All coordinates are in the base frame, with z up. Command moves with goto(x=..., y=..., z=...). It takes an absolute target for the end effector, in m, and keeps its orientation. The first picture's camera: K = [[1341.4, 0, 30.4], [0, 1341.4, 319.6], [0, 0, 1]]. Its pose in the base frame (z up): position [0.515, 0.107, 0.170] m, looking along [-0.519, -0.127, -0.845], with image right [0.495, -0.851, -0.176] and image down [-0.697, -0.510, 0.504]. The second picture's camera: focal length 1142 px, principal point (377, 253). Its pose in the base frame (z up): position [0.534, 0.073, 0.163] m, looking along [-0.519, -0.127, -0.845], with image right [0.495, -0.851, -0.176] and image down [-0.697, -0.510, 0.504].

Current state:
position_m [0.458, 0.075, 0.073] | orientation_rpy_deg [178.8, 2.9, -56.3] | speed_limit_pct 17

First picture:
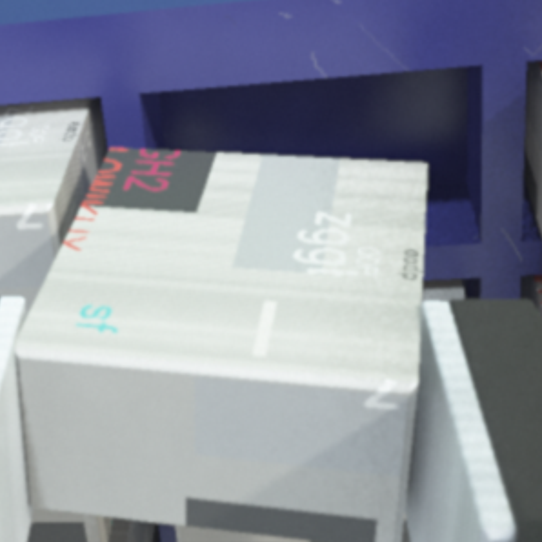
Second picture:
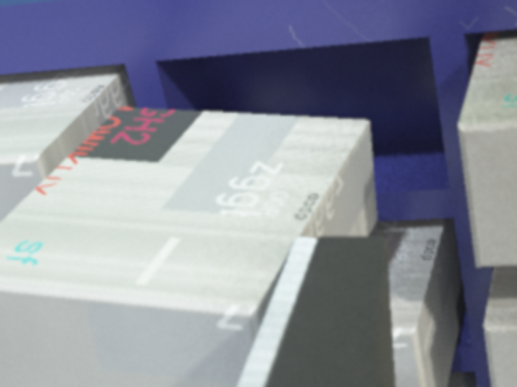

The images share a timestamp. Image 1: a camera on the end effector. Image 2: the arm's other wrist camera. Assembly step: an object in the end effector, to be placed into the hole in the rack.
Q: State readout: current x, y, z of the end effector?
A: [0.458, 0.075, 0.073]

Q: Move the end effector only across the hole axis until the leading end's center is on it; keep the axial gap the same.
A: goto(x=0.463, y=0.073, z=0.073)
